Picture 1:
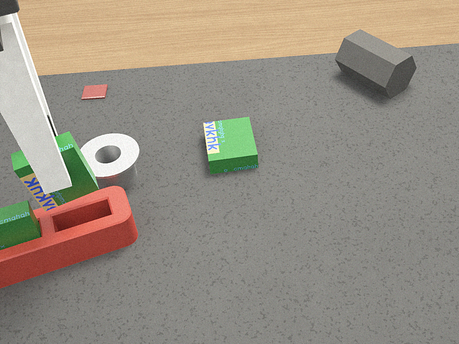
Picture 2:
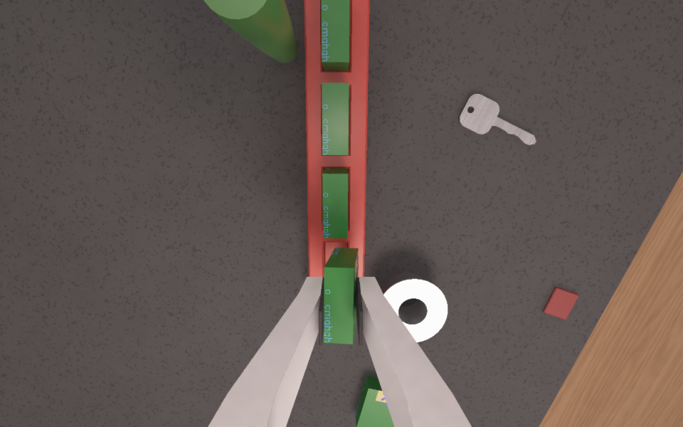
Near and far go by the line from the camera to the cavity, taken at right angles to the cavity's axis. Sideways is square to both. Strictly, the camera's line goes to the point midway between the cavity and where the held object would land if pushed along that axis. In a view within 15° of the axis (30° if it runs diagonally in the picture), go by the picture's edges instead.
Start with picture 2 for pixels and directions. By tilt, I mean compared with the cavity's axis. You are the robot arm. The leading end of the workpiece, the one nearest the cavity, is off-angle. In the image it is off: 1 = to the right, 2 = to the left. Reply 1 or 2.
1
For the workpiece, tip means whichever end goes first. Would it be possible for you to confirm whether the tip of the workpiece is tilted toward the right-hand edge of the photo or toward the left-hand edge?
It is tilted toward the right-hand edge.
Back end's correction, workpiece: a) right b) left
a
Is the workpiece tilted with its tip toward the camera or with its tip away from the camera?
It's tilted 7° with its tip away from the camera.
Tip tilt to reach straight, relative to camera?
7° toward the camera.
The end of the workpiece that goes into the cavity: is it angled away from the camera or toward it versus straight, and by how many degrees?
Away from the camera, 7°
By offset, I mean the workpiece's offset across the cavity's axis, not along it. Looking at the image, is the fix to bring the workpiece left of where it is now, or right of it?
The fix is to bring it left.
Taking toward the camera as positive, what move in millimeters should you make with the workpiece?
-2.0 mm
